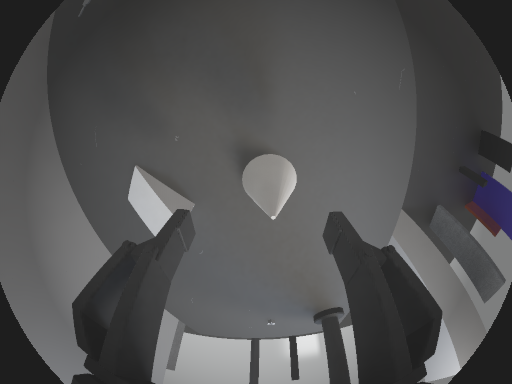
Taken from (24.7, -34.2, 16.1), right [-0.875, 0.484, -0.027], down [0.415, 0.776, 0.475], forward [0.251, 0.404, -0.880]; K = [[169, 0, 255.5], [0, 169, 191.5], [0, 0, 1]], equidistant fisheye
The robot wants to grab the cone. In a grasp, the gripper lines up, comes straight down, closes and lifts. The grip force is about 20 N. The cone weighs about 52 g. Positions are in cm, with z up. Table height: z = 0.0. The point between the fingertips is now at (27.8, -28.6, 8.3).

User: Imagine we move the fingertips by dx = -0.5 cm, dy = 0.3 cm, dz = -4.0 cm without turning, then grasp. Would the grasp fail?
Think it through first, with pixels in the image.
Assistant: Open fingertips: (216, 192) and (317, 193)
Their height above the table: 4.3 cm
Way in: clear.
The fingers overlap it by 2.1 cm from their tips.
Width at the pads: 2.0 cm
Once gripped, the pads press on it about 25° from head-on.
Weight: about 52 g
Center of mass: (270, 187), 0.4 cm horizontally from the middle of where it's gripped
The pads can hold that.
Answer: No.
